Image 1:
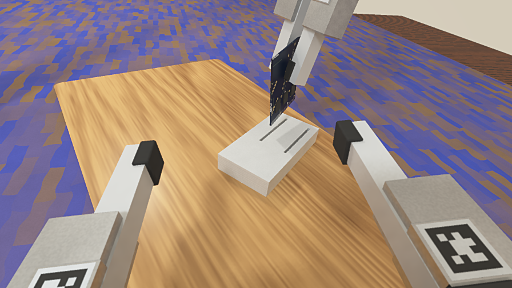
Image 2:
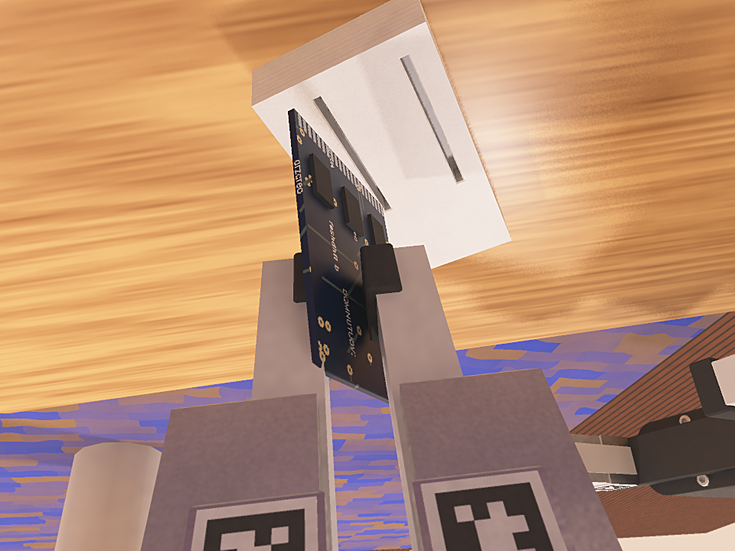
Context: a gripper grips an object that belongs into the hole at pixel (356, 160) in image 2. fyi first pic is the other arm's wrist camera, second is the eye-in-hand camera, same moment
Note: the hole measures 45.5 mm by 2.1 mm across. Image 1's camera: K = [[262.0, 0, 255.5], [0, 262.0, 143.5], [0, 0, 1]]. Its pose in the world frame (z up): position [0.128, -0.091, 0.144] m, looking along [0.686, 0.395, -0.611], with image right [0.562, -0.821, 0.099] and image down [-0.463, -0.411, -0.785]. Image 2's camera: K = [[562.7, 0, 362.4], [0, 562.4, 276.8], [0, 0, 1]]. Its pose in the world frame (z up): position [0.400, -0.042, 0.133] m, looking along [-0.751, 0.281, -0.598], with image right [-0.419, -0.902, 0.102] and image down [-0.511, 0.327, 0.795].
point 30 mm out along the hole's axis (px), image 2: [368, 243]
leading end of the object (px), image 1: [282, 111]
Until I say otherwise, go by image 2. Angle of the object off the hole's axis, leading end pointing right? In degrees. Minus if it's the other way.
-1
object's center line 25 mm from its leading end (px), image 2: [353, 250]
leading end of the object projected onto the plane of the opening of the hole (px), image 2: [337, 132]
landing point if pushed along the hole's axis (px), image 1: [280, 123]
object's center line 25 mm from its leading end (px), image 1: [284, 86]
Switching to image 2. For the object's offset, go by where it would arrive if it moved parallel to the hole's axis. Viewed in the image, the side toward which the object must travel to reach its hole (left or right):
Right
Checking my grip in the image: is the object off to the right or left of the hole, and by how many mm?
Left, 4.1 mm
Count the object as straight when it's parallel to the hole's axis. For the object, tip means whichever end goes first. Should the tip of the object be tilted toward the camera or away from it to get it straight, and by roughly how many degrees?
Away from the camera, 9°
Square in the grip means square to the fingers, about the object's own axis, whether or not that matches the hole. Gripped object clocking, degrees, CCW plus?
+26°
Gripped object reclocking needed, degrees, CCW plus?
-26°
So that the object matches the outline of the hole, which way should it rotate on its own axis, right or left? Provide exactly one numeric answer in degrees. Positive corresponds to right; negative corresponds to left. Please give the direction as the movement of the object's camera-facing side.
3
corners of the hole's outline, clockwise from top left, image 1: [259, 140], [286, 118], [287, 118], [261, 141]
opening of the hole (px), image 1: [274, 128]
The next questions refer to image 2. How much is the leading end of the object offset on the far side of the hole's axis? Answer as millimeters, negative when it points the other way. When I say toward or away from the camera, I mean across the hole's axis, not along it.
-10.5
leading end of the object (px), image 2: [341, 164]
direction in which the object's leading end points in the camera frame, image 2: [-0.13, -0.88, 0.46]
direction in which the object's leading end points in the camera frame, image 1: [0.02, 0.72, 0.70]
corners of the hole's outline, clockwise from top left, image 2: [313, 100], [320, 97], [391, 209], [385, 211]
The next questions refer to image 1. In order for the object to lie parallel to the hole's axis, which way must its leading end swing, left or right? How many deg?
6° left
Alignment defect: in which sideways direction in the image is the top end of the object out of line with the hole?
Left
